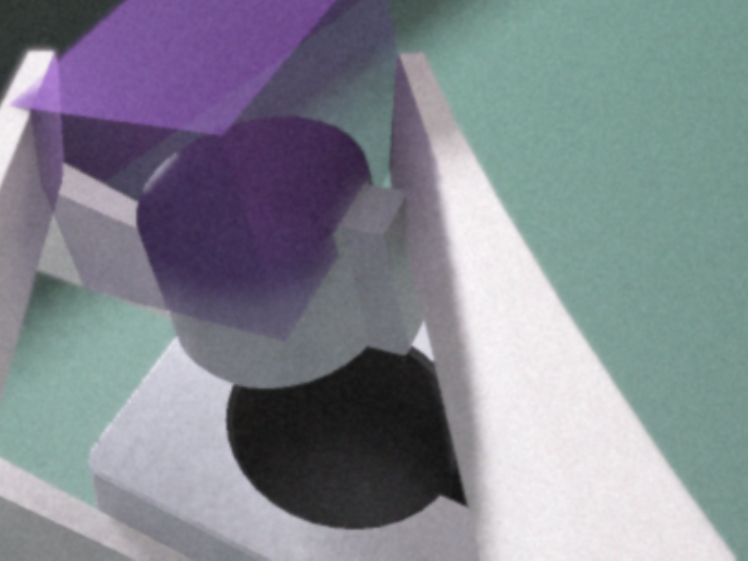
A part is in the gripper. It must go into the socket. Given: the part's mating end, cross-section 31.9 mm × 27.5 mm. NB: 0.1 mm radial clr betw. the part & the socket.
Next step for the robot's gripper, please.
Tilt the part's tail end 13° to the right and 2° nearer to the camera, pivoting on its leading end. Move the part 7.6 mm to the right and 6.2 mm nearer to the camera. Then guide it straight in.
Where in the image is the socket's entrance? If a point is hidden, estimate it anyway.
[344, 416]
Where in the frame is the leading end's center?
[285, 302]
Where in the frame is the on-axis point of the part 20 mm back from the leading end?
[246, 173]
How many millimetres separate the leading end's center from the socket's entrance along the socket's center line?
12.7 mm
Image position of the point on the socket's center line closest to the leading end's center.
[348, 345]
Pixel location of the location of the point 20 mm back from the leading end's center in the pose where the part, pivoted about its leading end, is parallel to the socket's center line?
[285, 175]
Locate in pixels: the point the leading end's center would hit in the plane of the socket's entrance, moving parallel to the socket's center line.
[285, 372]
